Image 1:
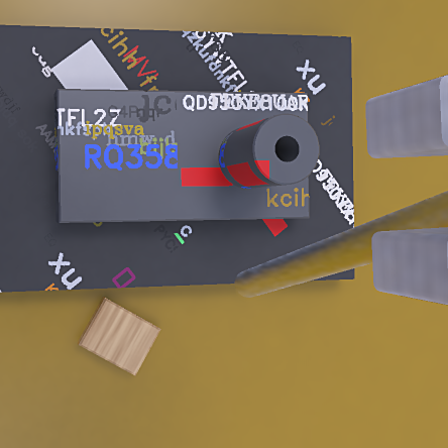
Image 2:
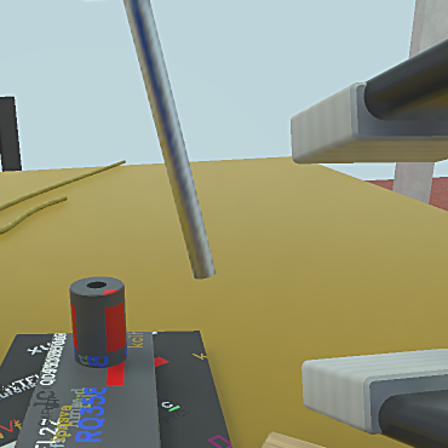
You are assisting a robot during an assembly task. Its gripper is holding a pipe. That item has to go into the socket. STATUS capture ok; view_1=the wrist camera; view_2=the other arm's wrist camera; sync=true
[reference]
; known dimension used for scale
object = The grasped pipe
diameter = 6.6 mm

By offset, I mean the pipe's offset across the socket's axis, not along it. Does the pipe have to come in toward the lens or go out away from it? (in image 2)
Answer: out
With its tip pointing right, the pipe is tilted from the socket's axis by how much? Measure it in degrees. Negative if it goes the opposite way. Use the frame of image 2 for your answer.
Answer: 13.5
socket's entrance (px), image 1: (287, 149)
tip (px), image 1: (247, 284)
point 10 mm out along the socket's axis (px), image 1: (305, 144)
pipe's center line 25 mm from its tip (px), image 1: (294, 268)
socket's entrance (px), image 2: (96, 285)
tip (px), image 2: (204, 274)
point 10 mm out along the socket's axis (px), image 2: (94, 256)
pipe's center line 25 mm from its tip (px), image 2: (184, 193)
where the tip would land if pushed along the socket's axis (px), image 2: (204, 297)
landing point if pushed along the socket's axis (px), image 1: (236, 281)
